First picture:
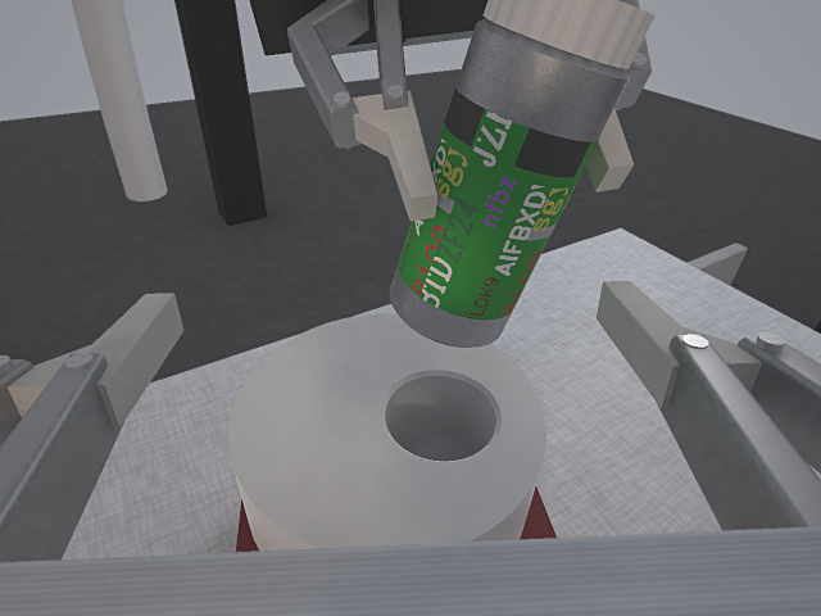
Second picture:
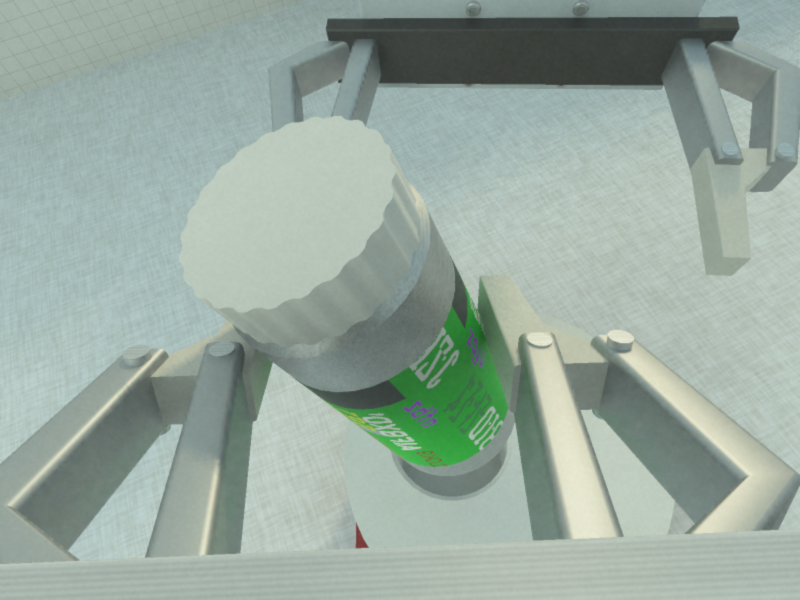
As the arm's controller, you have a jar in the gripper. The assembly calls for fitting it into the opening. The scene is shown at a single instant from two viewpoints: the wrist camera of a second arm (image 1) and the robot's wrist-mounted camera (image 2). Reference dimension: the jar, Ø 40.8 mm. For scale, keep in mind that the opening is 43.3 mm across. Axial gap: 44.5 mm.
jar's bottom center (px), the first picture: [444, 311]
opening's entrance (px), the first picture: [440, 411]
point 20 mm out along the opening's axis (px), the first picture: [444, 374]
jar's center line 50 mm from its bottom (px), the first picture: [499, 177]
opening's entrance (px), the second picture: [450, 436]
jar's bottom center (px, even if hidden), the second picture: [450, 409]
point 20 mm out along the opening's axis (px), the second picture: [449, 418]
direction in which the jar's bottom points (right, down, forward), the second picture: [0.35, 0.49, 0.80]
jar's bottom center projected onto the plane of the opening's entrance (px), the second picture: [452, 450]
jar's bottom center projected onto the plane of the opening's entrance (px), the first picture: [437, 401]

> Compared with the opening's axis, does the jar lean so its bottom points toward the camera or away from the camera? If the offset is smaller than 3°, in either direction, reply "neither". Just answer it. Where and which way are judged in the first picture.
toward

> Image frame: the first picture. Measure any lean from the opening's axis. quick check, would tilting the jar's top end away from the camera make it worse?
yes

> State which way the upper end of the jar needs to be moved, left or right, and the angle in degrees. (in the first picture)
Left, 14.5 degrees

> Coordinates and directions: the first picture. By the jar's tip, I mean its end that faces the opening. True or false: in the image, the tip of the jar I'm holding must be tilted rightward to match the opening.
True

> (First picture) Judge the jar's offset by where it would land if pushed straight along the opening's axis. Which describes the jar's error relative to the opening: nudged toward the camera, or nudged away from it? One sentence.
It's nudged away from the camera.

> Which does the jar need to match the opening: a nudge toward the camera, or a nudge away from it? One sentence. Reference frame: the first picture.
It needs a nudge toward the camera.
